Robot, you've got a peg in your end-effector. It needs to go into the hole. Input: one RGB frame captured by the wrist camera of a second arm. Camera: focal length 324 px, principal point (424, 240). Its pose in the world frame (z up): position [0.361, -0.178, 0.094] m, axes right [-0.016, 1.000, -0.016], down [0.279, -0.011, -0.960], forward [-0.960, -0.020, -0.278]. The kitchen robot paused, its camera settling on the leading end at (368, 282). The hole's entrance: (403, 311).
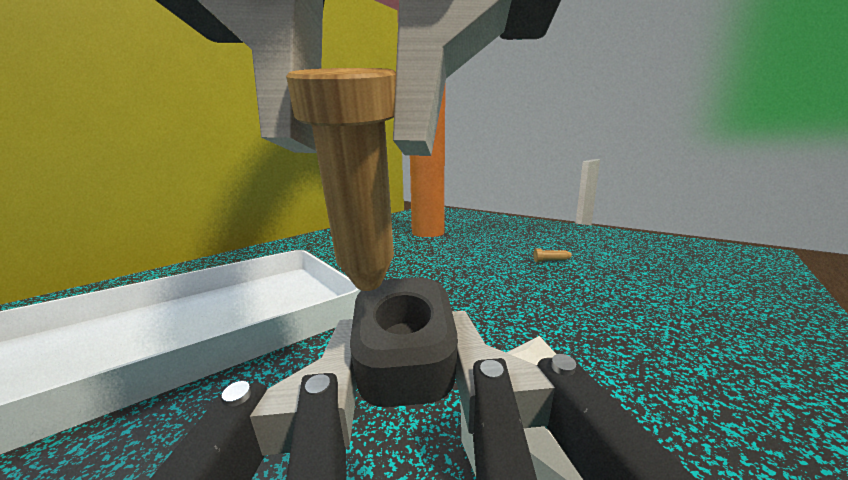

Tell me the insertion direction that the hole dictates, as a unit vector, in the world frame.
[-0.25, -0.01, -0.97]
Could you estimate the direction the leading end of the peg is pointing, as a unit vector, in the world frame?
[-0.26, -0.01, -0.97]
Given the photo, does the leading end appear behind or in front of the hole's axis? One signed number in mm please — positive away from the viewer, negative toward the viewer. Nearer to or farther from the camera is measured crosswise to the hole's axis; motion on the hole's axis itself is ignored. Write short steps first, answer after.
Leading end at (368, 282), hole at (403, 311)
Gap along the axis ≈ 9.7 mm
Pushed straight in, it lands at (372, 315)
Its miss has a component of 0.3 px toward the viewer
Scale that way ≈ 3.0 px/mm
Offset = 0.3 / 3.0 = 0.1 mm
So: -0.1
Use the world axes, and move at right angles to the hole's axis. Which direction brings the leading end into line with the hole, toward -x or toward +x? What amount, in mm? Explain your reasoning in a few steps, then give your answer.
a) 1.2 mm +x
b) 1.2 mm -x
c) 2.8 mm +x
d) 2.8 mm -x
Move to the right ≈ 7.2 mm, along [-0.16, 0.99, 0.03]
Move away from the viewer ≈ 0.1 mm, along [-0.95, -0.17, 0.25]
x: 7.2 × -0.16 + 0.1 × -0.95 = -1.2 mm
So: b
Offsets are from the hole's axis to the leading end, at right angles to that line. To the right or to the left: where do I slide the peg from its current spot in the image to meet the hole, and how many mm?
To the right, 7.2 mm
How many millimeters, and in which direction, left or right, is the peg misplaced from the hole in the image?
7.2 mm, left
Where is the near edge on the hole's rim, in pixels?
(406, 332)
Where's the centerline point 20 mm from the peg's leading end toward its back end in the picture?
(358, 196)
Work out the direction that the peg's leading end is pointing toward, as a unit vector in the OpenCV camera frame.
[0.01, 0.86, 0.51]
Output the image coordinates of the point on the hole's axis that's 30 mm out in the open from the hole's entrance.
(396, 192)
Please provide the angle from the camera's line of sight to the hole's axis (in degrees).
47
